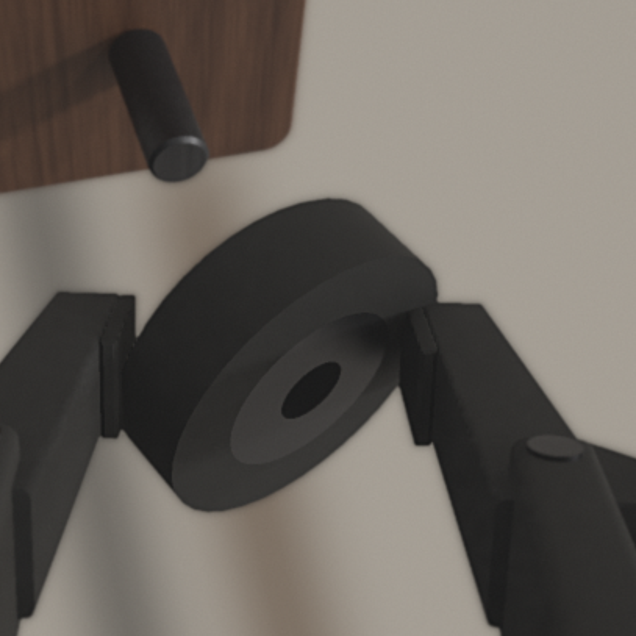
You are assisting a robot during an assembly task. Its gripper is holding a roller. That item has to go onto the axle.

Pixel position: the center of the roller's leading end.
[251, 326]
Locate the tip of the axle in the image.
[180, 163]
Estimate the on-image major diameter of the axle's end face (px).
54
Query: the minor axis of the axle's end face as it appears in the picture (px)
38
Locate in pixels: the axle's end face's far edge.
[186, 180]
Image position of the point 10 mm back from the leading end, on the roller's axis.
[302, 381]
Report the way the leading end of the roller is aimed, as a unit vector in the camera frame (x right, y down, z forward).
[-0.63, -0.65, 0.42]
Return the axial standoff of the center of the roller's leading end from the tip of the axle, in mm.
32.0
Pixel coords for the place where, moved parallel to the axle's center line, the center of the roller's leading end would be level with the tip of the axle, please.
[181, 146]
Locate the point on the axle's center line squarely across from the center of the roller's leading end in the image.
[248, 342]
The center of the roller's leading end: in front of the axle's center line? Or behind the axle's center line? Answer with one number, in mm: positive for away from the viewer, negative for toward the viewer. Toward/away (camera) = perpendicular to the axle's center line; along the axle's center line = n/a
-2.9
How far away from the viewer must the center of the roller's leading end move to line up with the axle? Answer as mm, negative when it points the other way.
2.9
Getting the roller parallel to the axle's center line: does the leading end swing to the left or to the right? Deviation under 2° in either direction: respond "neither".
Right
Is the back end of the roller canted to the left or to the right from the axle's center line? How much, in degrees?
19° right
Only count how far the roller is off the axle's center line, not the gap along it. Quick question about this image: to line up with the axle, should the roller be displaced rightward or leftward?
It should be displaced leftward.
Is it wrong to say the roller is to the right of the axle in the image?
No
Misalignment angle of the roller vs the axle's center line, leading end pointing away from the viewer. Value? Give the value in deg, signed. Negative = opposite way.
-6
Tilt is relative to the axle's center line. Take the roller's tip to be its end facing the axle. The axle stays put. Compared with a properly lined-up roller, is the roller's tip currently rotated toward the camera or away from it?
The tip is rotated 6° toward the camera.
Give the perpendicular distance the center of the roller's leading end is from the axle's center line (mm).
3.0
